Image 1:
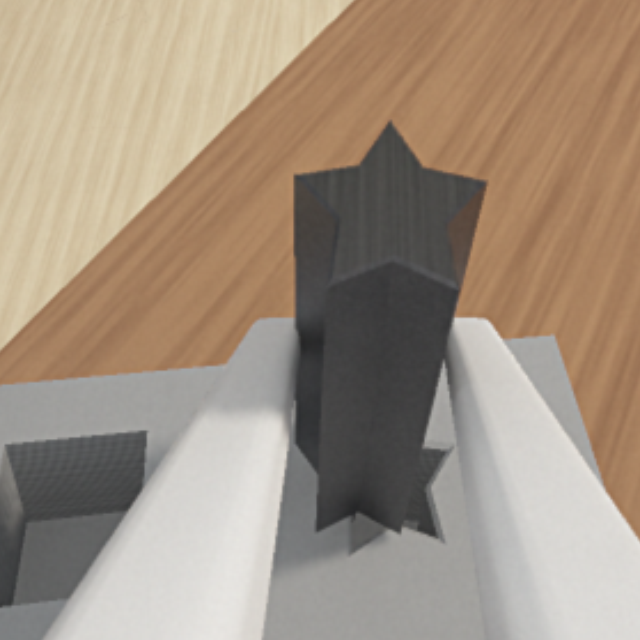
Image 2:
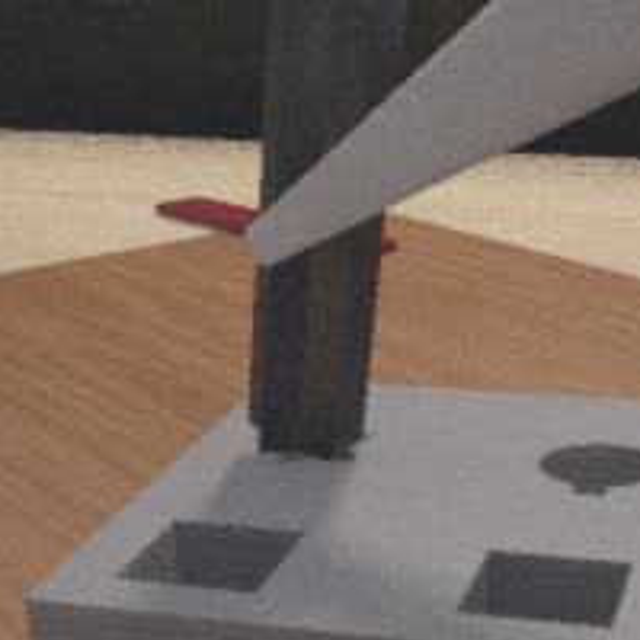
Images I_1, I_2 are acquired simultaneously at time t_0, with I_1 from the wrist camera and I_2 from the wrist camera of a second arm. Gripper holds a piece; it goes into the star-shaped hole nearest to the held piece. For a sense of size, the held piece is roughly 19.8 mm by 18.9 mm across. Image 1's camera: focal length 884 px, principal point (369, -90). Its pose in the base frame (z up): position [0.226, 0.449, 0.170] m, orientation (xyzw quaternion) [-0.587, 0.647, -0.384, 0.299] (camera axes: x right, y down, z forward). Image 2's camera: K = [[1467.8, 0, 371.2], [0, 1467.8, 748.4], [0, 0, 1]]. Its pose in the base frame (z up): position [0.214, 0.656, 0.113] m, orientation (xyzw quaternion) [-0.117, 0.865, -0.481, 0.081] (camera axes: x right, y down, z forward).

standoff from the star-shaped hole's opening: 2.3 mm
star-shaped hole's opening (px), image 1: (387, 477)
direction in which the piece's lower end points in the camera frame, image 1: [-0.05, 0.77, 0.64]
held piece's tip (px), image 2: (302, 439)
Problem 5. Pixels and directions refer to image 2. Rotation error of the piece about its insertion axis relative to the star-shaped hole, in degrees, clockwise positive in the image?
+7
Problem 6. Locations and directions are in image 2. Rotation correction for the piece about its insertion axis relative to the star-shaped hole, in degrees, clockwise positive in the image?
-7
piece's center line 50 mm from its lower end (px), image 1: (378, 311)
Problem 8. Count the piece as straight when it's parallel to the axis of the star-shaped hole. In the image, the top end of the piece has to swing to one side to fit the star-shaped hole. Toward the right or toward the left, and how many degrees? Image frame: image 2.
Toward the left, 7°
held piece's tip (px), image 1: (358, 469)
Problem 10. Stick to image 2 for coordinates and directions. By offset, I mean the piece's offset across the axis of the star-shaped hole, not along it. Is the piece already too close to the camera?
Yes
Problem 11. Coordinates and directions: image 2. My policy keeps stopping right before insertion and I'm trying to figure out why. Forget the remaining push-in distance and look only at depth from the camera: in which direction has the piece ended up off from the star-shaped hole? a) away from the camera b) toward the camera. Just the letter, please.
b
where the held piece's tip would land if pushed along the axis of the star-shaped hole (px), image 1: (357, 476)
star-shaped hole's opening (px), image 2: (314, 443)
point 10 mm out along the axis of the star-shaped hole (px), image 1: (392, 442)
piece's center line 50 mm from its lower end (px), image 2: (326, 124)
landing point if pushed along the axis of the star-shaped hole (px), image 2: (303, 452)
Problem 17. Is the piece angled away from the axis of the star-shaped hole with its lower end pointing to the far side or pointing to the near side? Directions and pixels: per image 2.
far side
